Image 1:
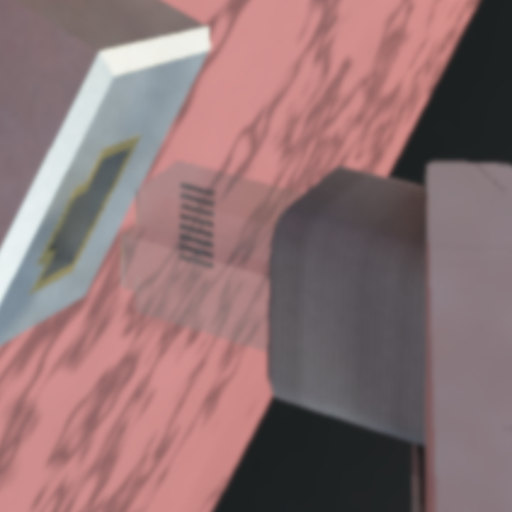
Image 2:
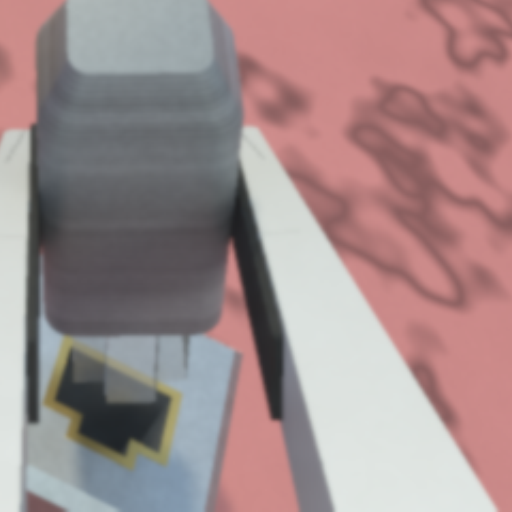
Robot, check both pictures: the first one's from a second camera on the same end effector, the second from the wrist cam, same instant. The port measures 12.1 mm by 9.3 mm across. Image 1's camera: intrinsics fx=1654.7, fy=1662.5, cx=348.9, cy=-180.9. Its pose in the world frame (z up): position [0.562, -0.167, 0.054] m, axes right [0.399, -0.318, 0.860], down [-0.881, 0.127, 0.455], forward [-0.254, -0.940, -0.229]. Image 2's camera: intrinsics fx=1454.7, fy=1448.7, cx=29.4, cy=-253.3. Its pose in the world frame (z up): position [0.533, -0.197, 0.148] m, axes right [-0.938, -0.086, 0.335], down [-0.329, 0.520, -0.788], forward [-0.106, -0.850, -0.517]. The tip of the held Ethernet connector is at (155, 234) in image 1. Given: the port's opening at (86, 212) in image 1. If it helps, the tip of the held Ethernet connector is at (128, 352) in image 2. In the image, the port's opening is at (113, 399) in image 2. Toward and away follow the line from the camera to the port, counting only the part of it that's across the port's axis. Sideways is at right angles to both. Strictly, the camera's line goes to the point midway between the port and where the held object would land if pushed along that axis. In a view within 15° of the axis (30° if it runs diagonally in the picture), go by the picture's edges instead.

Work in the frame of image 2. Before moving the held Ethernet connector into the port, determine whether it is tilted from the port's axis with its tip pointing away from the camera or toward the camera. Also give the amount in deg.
Away, 17°
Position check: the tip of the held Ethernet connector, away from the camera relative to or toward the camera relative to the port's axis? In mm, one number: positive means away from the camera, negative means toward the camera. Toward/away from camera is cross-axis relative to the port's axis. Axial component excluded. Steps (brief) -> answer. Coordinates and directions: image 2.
Image 2: tip at (128, 352), port at (113, 399)
Image 1: tip at (155, 234), port at (86, 212)
Let g be the gap along the axis, d the offset away from image 2's camera, and s the offset to the right in image 2
s ≈ -1.4 mm
In image 2 it looks 4.6 mm out along the axis: 0.63 g + 0.78 d + 0.01 s = 4.6
In image 1 it looks 6.2 mm out along the axis: 0.97 g + 0.25 d + 0.02 s = 6.2
Solving: g = 6.2 mm, d = 0.9 mm
Final answer: 0.9
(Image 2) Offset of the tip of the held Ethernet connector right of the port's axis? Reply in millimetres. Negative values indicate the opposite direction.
-1.4
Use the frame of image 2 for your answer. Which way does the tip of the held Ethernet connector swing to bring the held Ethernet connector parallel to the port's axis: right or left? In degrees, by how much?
Left, 14°
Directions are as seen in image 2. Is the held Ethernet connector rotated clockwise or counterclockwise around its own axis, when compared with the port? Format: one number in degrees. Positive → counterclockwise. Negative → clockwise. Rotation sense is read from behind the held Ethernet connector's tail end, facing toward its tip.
18
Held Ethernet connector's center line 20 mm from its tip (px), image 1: (357, 292)
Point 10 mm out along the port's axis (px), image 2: (149, 345)
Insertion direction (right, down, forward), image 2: [-0.33, 0.79, 0.52]
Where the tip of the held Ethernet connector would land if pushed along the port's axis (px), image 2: (106, 384)
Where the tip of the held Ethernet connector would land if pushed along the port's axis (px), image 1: (97, 198)
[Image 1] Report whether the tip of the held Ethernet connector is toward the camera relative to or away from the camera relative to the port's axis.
Away
